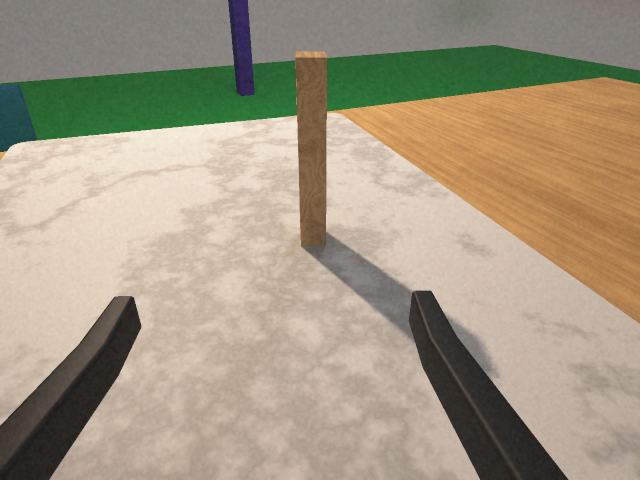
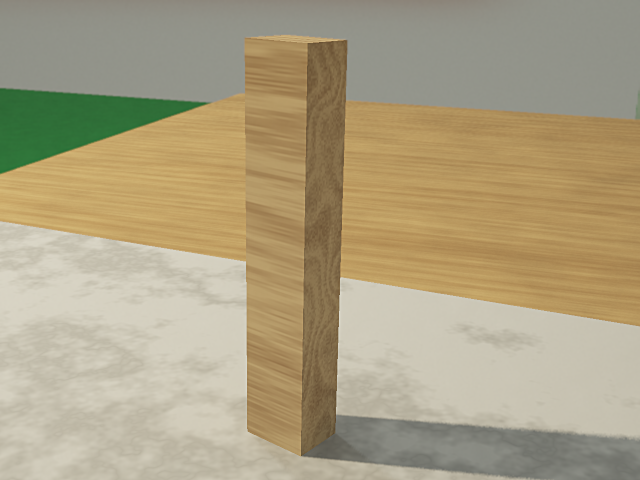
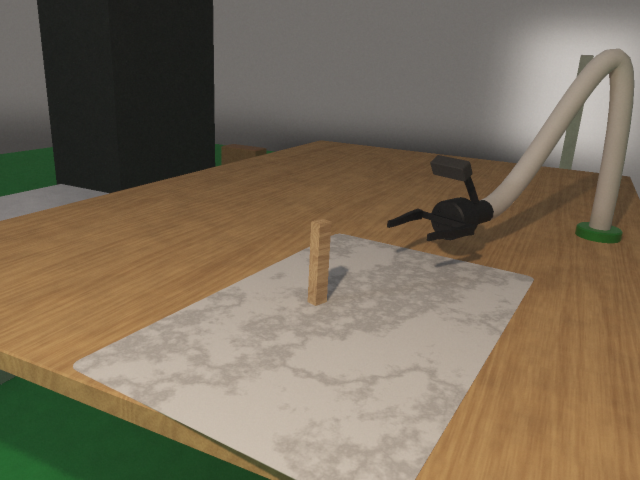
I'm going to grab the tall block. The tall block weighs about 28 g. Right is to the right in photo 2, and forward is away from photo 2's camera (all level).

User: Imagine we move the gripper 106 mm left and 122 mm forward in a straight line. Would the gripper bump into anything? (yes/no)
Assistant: no
